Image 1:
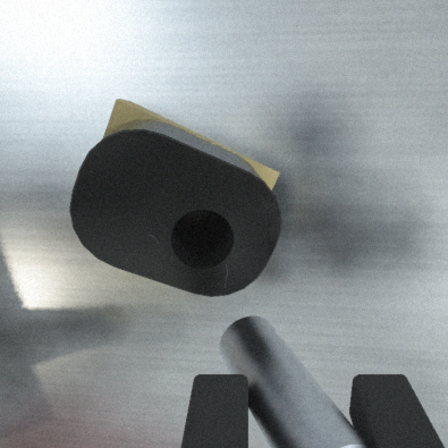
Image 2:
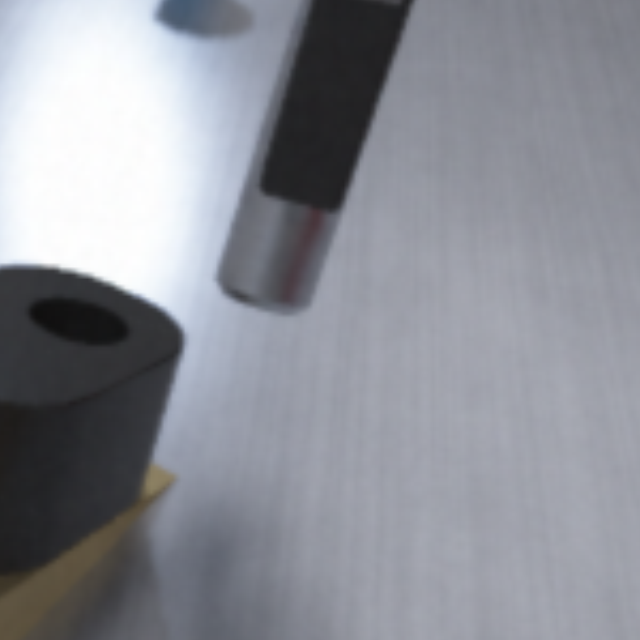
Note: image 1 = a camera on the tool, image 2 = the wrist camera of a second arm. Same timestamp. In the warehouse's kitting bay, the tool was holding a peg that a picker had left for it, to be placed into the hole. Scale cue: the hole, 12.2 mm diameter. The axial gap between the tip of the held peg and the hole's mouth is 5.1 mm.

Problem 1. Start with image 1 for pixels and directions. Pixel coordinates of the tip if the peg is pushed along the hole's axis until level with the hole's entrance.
(241, 325)
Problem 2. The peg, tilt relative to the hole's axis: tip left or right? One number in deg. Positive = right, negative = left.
-12
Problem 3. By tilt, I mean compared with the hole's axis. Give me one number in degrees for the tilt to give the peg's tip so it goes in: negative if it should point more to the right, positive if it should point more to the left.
-12°
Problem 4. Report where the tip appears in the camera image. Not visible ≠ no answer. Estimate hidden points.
(244, 338)
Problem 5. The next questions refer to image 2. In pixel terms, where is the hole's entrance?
(79, 320)
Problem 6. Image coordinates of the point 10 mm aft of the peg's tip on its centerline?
(284, 222)
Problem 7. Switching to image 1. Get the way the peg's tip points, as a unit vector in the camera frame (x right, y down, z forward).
[-0.36, -0.38, 0.85]
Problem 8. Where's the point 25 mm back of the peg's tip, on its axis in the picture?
(301, 424)
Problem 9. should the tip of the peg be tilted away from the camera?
yes
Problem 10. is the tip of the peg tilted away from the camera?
no
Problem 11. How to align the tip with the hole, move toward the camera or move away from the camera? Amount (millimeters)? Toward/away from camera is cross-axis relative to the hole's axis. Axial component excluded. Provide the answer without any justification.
toward, 20.7 mm
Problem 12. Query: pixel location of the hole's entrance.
(202, 240)
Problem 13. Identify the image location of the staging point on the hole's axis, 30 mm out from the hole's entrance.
(213, 317)
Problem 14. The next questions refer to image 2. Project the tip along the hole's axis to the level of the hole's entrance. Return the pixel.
(246, 341)
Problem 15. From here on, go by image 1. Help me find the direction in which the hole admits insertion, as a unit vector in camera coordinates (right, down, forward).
[-0.14, -0.38, 0.91]
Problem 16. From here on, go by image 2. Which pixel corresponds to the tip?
(258, 303)
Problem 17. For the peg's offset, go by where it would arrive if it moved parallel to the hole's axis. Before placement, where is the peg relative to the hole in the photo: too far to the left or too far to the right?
It's too far to the right.
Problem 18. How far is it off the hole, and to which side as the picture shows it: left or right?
19.8 mm to the right
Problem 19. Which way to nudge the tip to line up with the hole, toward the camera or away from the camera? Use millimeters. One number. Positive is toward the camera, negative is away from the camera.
+7.4
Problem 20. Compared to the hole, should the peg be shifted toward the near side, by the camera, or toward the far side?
Toward the near side, 7.4 mm.
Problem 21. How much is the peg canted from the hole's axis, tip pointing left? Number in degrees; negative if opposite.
+1
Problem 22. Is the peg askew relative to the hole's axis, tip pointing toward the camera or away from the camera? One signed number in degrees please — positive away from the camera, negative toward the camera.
-13
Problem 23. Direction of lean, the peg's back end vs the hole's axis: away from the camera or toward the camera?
away
